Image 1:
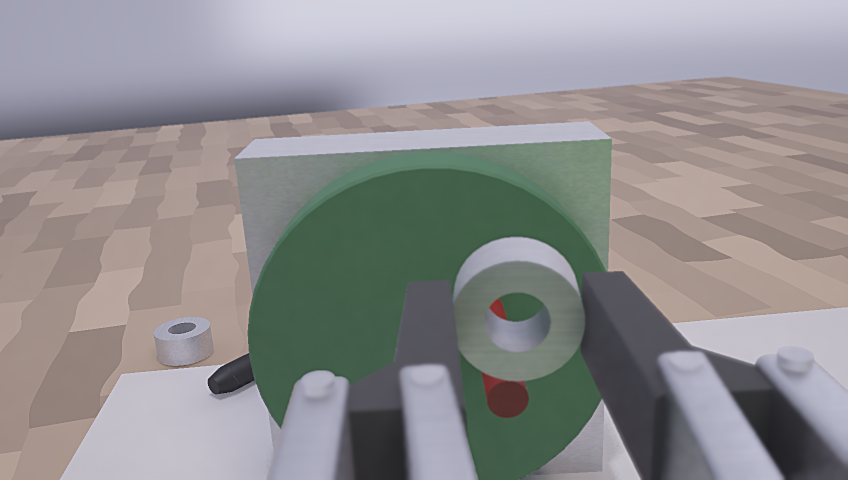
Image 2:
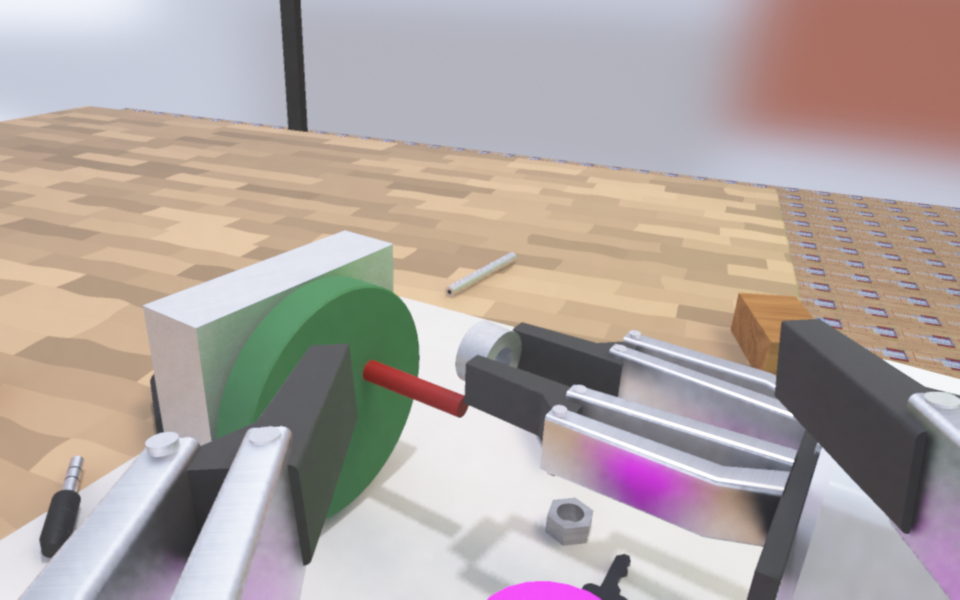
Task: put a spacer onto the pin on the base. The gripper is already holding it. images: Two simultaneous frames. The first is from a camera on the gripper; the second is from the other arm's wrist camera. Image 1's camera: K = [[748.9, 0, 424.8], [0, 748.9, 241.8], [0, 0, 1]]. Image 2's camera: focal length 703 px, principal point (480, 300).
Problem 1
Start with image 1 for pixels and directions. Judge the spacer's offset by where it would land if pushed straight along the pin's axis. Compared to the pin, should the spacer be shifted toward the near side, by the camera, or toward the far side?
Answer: Toward the far side, 25.8 mm.

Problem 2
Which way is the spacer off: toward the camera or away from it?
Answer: Toward the camera, 25.8 mm.

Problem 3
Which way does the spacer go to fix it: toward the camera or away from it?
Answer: Away from the camera, 25.8 mm.

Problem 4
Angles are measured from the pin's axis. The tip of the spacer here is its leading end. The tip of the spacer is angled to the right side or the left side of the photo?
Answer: It is angled to the right side.

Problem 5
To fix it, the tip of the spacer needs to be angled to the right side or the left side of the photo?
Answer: It needs to be angled to the left side.

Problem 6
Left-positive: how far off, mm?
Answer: -7.6 mm
